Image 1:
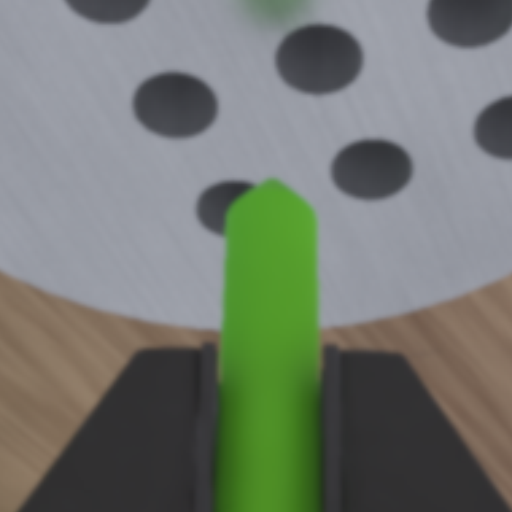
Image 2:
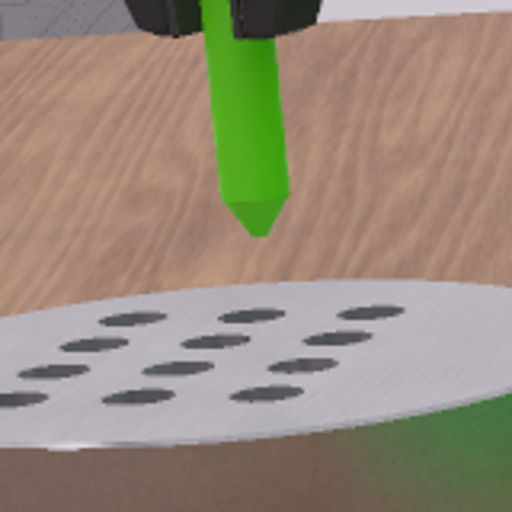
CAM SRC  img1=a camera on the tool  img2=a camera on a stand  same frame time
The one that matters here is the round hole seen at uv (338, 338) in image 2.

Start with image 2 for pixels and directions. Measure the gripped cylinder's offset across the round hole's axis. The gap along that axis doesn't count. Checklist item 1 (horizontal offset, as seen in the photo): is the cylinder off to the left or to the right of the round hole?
Left

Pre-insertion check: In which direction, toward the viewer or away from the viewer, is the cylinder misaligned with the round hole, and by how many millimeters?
Away from the viewer, 6.2 mm
